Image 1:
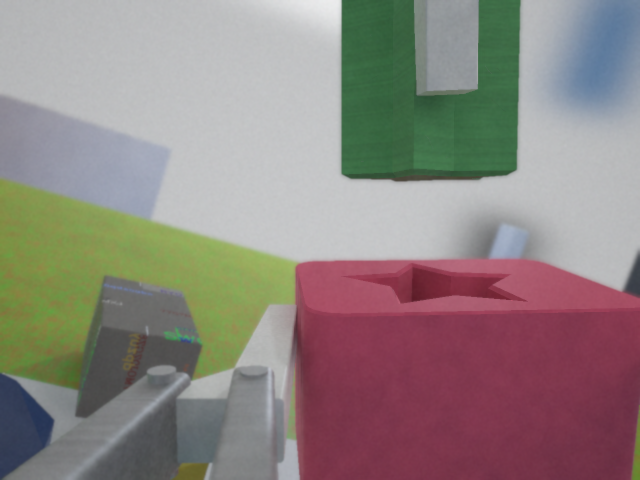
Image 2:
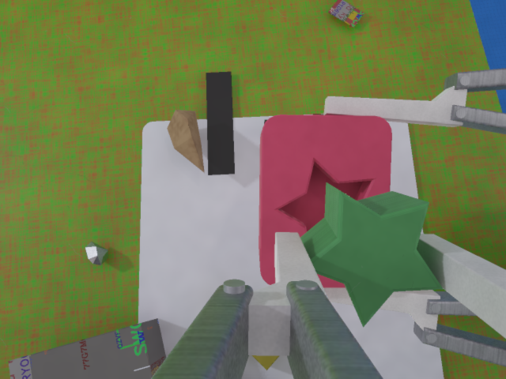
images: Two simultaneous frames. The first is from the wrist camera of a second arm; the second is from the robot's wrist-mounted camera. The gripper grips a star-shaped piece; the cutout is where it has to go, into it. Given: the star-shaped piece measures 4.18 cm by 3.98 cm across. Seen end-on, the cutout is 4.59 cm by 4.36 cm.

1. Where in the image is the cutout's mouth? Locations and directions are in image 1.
(436, 281)

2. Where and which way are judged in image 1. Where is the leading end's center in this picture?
(428, 178)

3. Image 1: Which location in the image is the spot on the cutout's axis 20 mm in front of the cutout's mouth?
(439, 207)

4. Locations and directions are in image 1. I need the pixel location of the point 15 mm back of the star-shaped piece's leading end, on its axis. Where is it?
(428, 118)

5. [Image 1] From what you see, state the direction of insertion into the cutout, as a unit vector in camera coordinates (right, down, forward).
[-0.01, 0.99, 0.15]

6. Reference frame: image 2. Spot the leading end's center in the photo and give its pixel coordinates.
(351, 230)

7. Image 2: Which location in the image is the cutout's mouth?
(329, 210)

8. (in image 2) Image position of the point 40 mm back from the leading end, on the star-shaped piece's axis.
(371, 252)

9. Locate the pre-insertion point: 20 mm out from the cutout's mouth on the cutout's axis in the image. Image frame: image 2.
(338, 216)

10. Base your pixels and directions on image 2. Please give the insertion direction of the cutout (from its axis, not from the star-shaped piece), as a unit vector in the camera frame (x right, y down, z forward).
[0.00, -0.07, 1.00]

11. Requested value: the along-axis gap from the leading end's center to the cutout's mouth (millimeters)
27.6 mm

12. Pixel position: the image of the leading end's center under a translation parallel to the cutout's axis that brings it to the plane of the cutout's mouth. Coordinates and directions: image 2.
(337, 220)

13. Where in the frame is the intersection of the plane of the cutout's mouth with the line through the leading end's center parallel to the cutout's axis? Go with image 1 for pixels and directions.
(424, 285)

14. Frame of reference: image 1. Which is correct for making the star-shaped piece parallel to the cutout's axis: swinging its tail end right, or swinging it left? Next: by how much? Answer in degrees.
right, 2 degrees

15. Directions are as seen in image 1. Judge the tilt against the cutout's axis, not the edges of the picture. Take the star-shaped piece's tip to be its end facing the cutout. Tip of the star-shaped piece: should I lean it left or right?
Left.

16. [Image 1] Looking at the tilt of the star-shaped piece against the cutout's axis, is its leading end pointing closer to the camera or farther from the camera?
closer

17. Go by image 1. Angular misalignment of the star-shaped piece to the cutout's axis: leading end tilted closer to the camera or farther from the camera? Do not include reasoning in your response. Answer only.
closer

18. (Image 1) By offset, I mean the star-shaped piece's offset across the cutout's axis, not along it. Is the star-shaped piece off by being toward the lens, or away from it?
Toward the lens, 5.0 mm.

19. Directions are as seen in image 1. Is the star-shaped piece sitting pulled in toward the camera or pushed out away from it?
Pulled in toward the camera, 5.0 mm.

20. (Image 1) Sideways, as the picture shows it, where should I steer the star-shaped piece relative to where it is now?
Further right

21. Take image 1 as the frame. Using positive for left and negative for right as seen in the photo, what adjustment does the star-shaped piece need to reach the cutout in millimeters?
-3.1 mm

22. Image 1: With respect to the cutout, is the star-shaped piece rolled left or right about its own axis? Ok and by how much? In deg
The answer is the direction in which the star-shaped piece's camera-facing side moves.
right, 11 degrees

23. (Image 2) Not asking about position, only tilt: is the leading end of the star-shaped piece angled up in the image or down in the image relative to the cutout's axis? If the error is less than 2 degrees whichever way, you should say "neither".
neither
